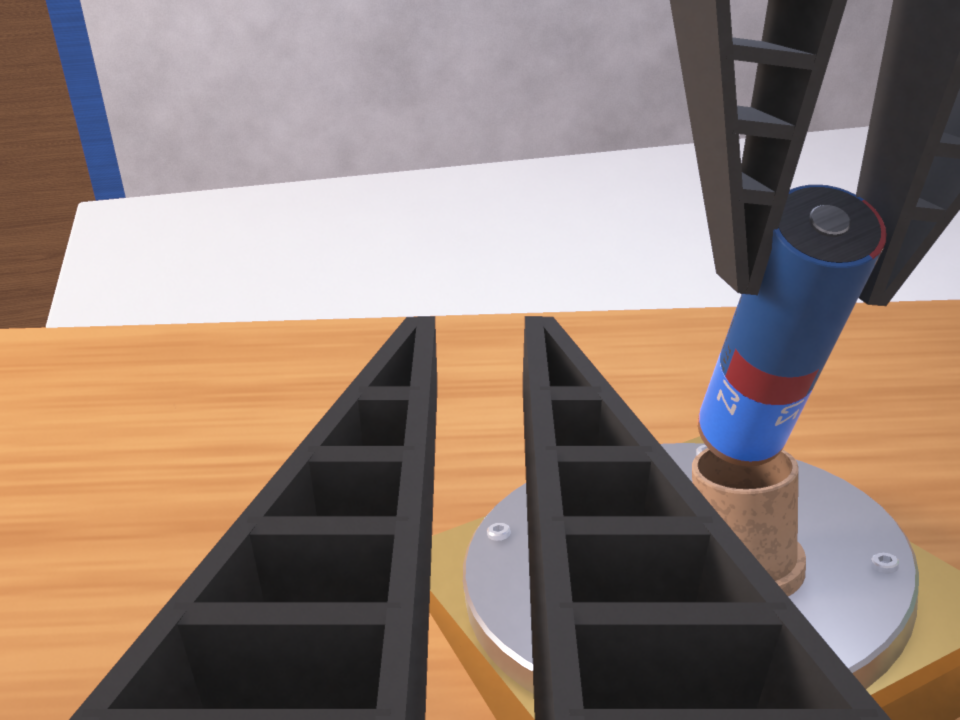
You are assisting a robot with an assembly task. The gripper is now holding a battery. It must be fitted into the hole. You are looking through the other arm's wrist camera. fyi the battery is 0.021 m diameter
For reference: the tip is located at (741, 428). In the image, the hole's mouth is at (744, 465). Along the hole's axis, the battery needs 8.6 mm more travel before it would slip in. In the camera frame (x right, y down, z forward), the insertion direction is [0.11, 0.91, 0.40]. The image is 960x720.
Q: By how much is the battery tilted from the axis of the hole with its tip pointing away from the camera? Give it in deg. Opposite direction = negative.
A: 28

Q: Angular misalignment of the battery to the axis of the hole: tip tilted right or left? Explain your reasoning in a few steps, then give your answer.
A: Tip at (741, 428)
50 mm back along its center line: (798, 293)
If it were straight, that would be at (739, 226)
The difference has a component of 56.8 px right
At about 4.99 px/mm, that's 56.8 / 4.99 = 11.4 mm
Its back end leans asin(11.4 / 50) = 13° that way, so its tip points left
So: left

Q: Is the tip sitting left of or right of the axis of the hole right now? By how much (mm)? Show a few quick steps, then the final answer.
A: Tip at (741, 428), hole at (744, 465)
Gap along the axis ≈ 8.6 mm
Pushed straight in, it lands at (741, 460)
Its miss has a component of 2.7 px left
Scale that way ≈ 4.3 px/mm
Offset = 2.7 / 4.3 = 0.6 mm
So: left, 0.6 mm

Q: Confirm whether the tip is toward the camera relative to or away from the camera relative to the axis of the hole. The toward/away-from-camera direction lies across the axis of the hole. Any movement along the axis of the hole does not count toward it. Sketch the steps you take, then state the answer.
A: Tip at (741, 428), hole at (744, 465)
Gap along the axis ≈ 8.6 mm
Pushed straight in, it lands at (741, 460)
Its miss has a component of 4.4 px away from the camera
Scale that way ≈ 2.11 px/mm
Offset = 4.4 / 2.11 = 2.1 mm
So: away

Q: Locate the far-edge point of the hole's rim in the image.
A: (744, 442)

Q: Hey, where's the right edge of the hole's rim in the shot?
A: (792, 465)

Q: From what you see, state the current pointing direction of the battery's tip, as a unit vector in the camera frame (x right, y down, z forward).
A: [-0.02, 0.59, 0.81]

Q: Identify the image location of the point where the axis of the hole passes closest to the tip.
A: (744, 433)
